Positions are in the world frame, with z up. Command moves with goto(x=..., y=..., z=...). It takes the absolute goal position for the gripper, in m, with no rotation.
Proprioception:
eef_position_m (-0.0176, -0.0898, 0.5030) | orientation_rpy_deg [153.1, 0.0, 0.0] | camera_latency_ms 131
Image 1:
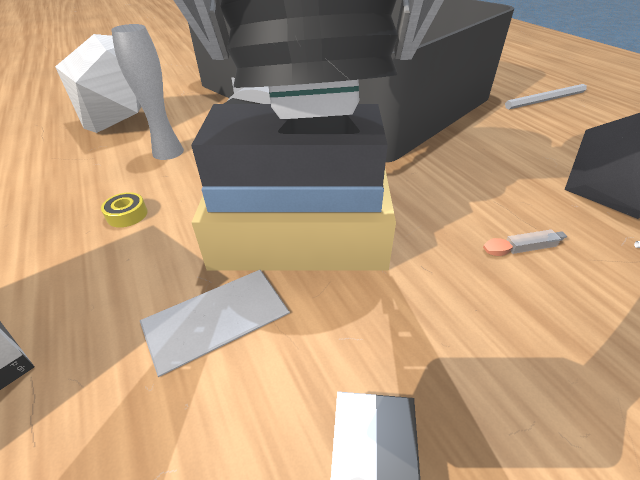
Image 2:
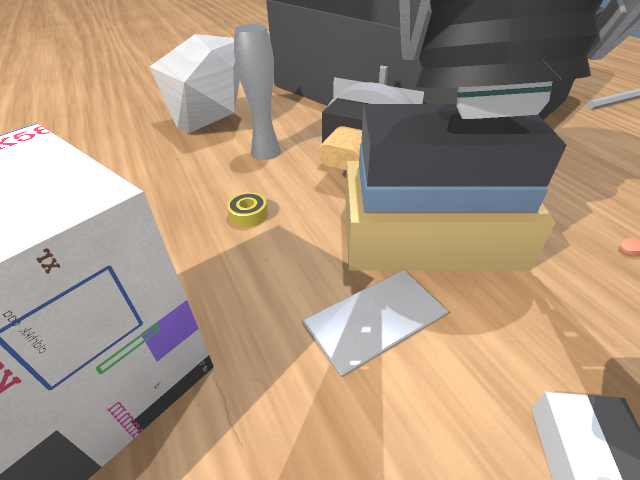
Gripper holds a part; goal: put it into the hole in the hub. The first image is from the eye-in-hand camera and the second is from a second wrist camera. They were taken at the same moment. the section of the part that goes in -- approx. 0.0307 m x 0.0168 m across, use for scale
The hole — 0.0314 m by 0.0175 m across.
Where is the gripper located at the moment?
(-0.0176, -0.0898, 0.5030)
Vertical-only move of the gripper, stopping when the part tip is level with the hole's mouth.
goto(x=-0.0176, y=-0.0898, z=0.4957)
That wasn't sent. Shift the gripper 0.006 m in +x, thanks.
goto(x=-0.0116, y=-0.0898, z=0.5030)
